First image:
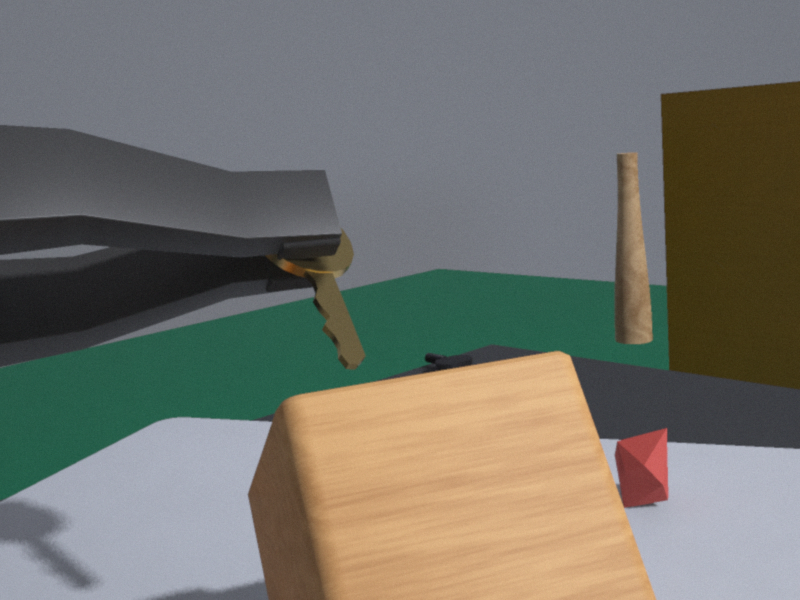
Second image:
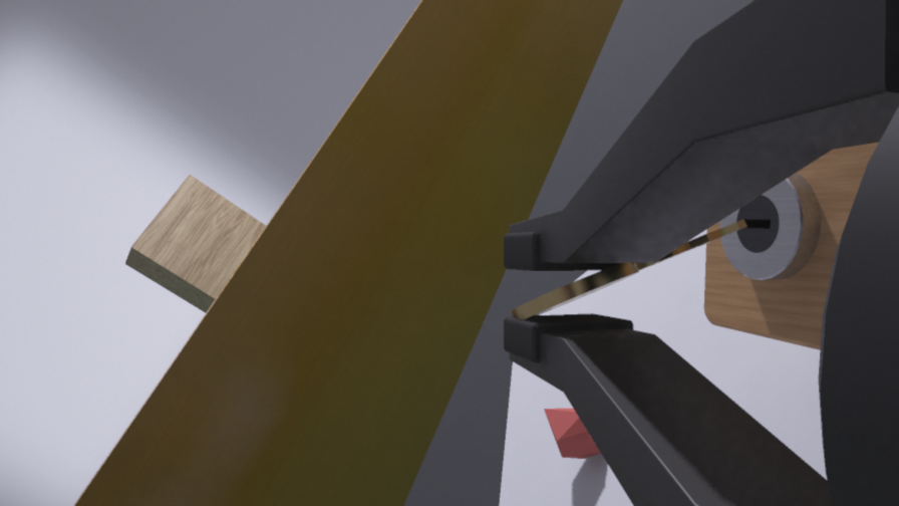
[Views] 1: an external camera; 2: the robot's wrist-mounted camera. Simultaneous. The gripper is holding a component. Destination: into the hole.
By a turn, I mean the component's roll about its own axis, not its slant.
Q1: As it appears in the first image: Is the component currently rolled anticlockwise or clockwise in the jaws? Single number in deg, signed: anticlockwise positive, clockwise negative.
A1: -15
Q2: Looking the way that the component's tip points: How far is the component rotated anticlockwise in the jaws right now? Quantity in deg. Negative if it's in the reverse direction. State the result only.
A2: 15
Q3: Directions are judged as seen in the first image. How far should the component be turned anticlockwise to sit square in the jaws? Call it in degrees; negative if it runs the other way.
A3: 15
